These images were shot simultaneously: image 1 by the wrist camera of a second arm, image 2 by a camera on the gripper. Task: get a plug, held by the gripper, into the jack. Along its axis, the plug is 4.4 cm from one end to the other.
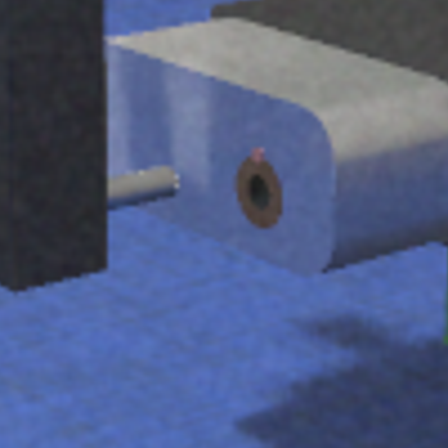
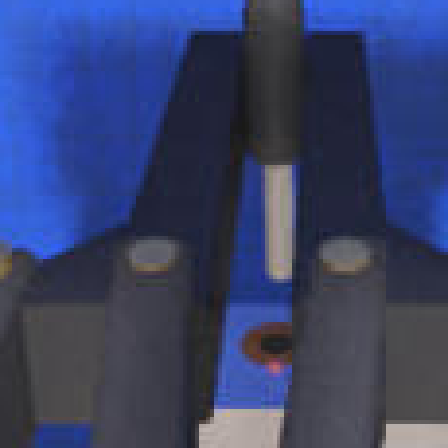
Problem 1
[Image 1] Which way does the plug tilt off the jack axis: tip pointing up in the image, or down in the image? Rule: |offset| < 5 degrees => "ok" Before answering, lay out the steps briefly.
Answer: Tip at [171, 180]
10 mm back along its center line: [108, 194]
If it were straight, that would be at [108, 195]
The difference has a component of 0.4 px up in the image
At about 8.22 px/mm, that's 0.4 / 8.22 = 0.0 mm
Its back end leans asin(0.0 / 10) = 0° that way
So: ok
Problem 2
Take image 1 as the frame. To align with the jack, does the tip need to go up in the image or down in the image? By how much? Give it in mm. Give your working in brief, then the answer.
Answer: Tip at [171, 180], jack at [259, 192]
Gap along the axis ≈ 13.8 mm
Pushed straight in, it lands at [254, 162]
Its miss has a component of 30.5 px up in the image
Scale that way ≈ 7.76 px/mm
Offset = 30.5 / 7.76 = 3.9 mm
So: 3.9 mm down
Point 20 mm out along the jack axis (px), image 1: [138, 221]
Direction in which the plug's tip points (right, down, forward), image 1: [0.72, -0.31, 0.62]
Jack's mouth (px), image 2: [276, 344]
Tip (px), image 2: [280, 274]
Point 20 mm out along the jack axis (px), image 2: [272, 216]
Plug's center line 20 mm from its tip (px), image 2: [276, 136]
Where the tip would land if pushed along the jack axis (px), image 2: [282, 362]
